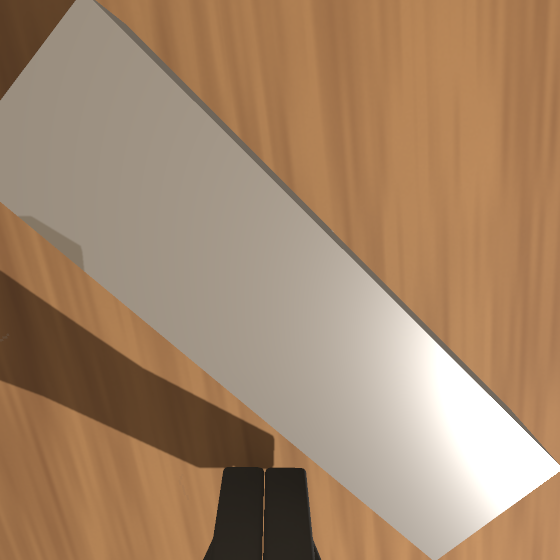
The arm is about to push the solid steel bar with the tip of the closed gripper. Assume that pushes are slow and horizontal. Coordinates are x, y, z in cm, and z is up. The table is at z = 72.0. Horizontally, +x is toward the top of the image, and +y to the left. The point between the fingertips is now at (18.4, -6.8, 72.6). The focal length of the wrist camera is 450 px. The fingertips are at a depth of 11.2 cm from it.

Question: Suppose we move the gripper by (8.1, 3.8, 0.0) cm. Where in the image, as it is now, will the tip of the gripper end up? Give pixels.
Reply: (66, 146)

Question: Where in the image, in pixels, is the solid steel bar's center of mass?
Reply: (292, 313)

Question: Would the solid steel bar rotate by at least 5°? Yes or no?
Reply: Yes
